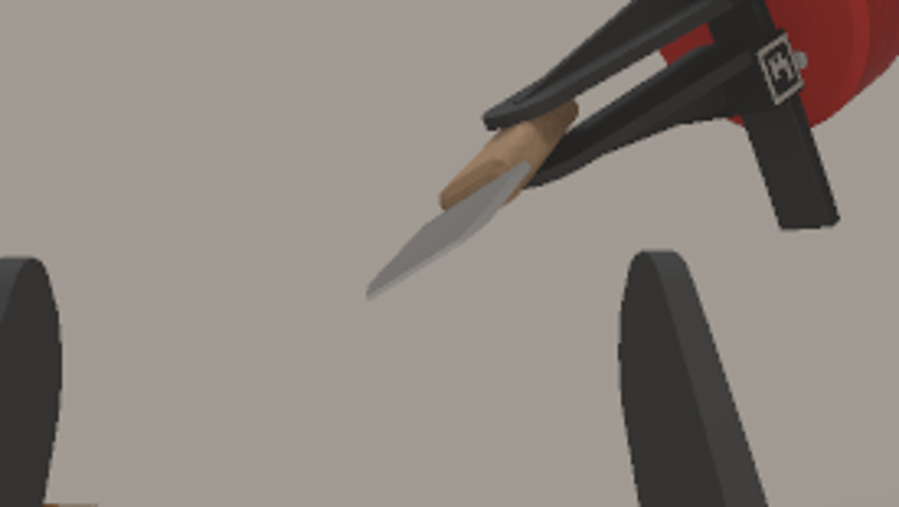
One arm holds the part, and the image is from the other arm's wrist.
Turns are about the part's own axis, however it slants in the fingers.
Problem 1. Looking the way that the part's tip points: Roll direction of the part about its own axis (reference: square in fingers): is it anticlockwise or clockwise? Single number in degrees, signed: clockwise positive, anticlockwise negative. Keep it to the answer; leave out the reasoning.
14
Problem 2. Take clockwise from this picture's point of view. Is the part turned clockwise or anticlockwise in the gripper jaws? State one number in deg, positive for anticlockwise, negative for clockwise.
14
